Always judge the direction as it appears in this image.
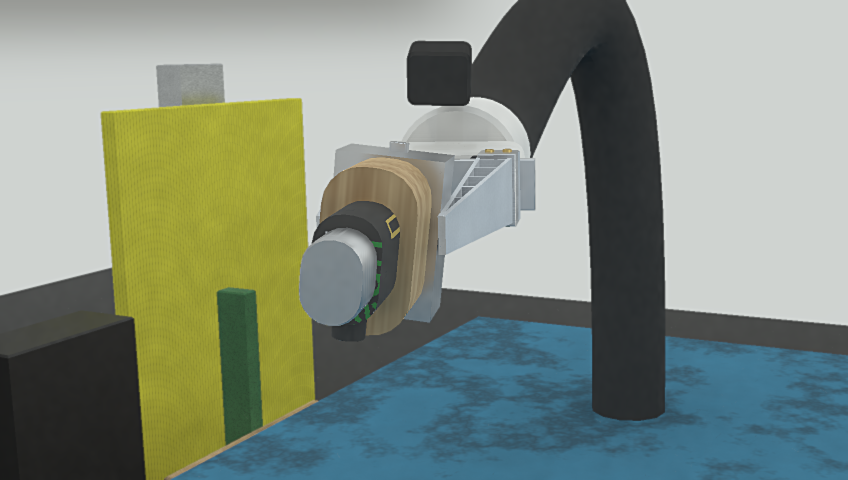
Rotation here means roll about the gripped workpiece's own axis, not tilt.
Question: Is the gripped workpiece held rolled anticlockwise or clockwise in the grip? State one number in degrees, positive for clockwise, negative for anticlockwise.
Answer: 7

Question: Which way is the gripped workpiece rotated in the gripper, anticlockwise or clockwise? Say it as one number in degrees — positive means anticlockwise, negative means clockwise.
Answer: -7
